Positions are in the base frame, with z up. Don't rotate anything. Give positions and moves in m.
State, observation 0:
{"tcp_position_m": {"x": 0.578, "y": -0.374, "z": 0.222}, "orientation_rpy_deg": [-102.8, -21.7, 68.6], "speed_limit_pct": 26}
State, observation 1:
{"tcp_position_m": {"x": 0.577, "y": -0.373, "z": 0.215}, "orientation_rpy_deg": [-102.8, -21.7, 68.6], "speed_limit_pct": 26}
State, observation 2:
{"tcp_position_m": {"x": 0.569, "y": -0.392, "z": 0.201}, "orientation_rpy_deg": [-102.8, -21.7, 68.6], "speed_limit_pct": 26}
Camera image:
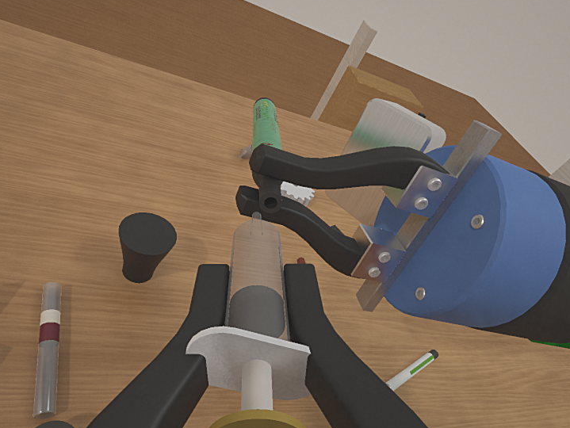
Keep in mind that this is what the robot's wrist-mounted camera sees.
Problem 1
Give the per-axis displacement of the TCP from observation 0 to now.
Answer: {"x": -0.009, "y": -0.018, "z": -0.021}

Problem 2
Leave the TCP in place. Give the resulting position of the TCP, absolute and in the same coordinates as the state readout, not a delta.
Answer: {"x": 0.569, "y": -0.392, "z": 0.201}
